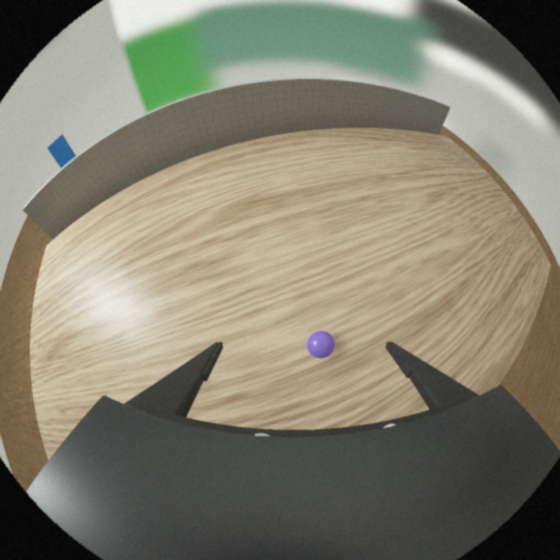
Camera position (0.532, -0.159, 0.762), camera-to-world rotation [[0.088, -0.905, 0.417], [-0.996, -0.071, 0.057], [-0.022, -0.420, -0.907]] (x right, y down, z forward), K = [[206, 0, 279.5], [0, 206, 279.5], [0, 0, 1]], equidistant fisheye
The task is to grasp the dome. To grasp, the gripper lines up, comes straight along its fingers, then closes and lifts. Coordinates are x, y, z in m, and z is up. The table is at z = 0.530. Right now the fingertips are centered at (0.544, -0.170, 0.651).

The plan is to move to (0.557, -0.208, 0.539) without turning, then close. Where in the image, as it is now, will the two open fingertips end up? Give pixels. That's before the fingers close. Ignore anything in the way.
(289, 348) and (370, 346)

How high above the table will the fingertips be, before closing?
0.009 m

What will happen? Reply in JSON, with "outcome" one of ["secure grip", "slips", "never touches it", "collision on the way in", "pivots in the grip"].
{"outcome": "slips"}

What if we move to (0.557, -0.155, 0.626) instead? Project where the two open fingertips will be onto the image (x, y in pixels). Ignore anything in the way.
(215, 328) and (349, 330)

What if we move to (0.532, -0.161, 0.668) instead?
(193, 362) and (386, 364)
